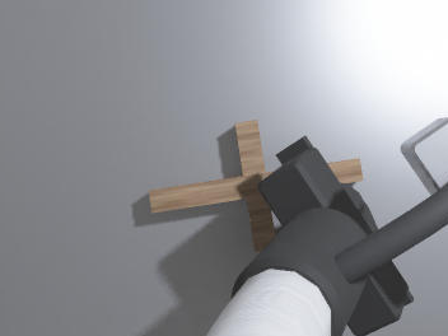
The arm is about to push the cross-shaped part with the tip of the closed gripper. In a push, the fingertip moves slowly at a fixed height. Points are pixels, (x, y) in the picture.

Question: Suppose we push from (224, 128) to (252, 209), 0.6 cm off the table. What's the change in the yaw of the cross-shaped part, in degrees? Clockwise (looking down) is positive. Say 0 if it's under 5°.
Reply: -27
